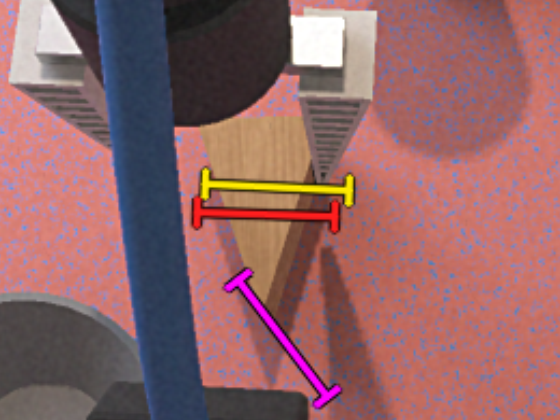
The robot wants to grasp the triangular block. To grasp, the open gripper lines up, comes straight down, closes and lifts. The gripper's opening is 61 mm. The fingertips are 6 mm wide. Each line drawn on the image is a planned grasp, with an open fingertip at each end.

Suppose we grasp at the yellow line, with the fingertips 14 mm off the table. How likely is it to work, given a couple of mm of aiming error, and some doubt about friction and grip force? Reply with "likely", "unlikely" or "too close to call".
likely
